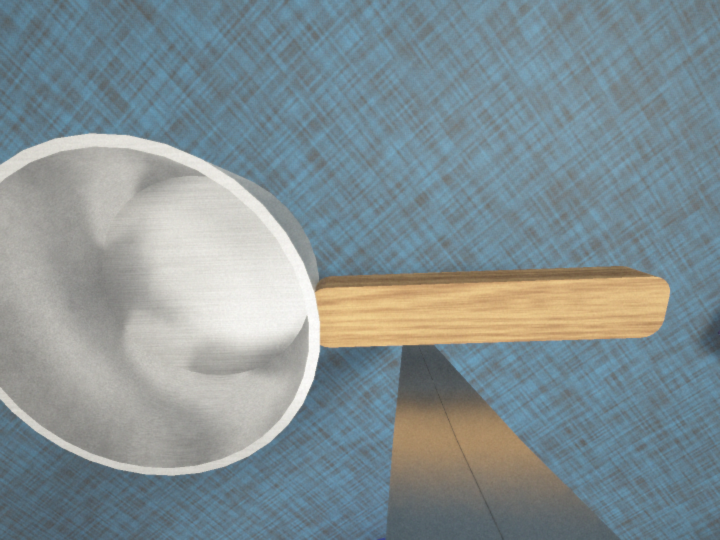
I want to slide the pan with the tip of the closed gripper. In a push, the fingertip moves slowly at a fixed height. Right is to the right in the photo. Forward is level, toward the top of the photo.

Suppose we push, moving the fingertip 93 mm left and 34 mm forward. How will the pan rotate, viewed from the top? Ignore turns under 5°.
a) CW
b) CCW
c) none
b
